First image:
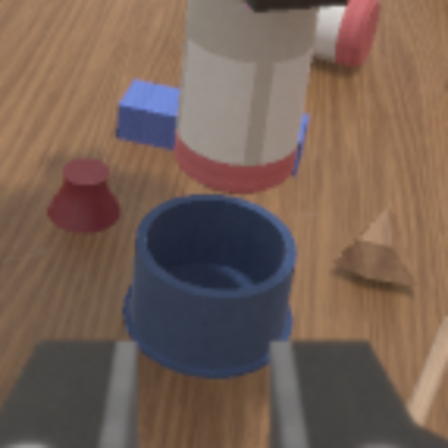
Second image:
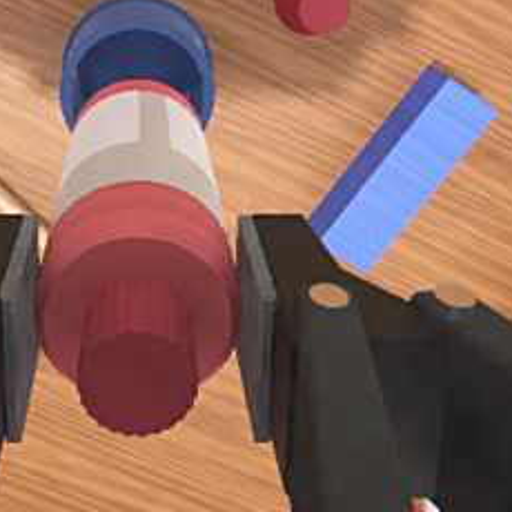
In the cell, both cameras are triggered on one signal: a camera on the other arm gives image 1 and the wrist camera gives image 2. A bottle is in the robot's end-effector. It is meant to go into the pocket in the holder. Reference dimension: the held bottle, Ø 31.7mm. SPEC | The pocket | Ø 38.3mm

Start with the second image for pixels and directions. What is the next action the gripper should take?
It's lined up and straight, so push it straight in.
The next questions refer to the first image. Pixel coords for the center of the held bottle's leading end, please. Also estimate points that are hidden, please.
[233, 162]
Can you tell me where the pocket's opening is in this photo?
[216, 242]
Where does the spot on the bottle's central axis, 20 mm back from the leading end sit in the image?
[241, 97]
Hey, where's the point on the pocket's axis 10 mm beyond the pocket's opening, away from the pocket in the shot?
[220, 212]
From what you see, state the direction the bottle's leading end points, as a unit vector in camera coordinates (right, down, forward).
[-0.09, 0.89, 0.44]
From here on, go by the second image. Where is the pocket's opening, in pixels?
[137, 94]
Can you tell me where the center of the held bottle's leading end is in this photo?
[138, 138]
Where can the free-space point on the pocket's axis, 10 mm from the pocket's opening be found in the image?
[137, 107]
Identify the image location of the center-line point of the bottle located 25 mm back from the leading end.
[137, 186]
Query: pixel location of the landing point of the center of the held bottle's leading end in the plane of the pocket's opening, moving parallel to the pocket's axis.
[138, 102]
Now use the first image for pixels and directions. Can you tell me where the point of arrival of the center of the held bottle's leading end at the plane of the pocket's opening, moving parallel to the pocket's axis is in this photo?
[223, 240]
